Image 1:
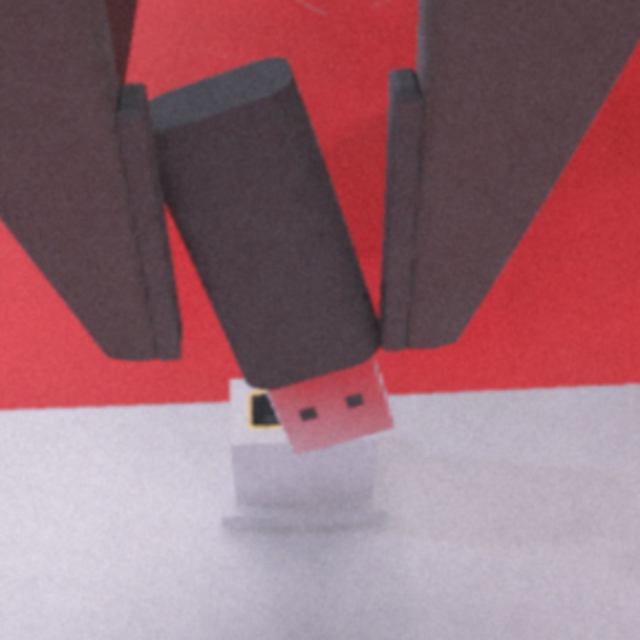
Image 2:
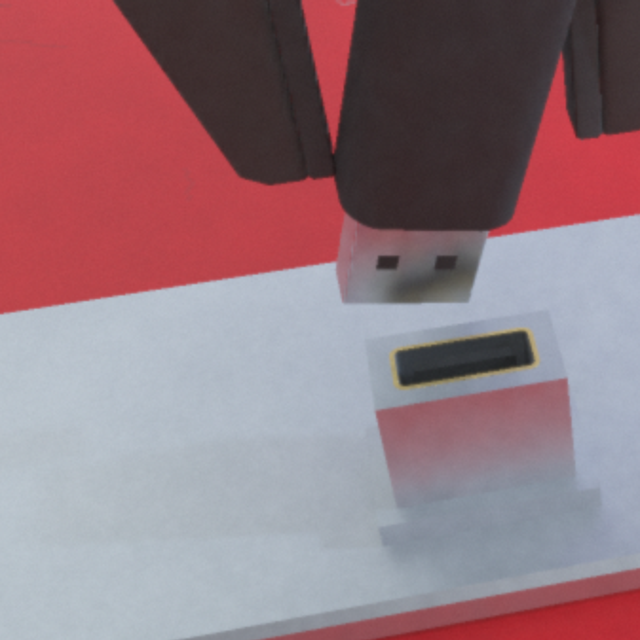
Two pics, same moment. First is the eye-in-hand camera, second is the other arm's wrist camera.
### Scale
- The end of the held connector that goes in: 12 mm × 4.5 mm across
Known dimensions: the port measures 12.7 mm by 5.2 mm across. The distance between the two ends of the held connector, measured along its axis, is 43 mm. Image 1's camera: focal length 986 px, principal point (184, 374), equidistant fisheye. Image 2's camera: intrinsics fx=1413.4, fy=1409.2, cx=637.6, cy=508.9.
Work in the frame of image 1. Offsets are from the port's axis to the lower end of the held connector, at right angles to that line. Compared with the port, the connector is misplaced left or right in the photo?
Right
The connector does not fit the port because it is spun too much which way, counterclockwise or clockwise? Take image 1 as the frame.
counterclockwise
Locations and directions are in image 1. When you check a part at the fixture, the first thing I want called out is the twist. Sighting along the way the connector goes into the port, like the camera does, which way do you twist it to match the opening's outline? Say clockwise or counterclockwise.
clockwise
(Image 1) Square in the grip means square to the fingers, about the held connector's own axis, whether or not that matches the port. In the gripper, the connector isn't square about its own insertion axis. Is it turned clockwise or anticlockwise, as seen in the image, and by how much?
anticlockwise, 2°
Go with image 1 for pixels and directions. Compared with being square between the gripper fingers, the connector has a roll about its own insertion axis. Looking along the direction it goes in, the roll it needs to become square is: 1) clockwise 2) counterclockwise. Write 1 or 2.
1
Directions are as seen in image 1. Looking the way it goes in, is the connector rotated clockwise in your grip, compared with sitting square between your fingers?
No
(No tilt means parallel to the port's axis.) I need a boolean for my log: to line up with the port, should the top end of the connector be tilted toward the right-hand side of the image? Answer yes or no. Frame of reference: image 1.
yes
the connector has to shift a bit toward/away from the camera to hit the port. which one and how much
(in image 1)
away, 6 mm
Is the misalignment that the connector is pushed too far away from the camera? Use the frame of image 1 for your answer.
No
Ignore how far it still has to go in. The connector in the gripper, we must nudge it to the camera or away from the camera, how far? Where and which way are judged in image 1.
Away from the camera, 6 mm.
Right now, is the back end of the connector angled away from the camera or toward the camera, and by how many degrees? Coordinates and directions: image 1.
Away from the camera, 10 degrees
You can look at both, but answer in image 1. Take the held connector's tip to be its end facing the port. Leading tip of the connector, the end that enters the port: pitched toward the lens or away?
Toward the lens
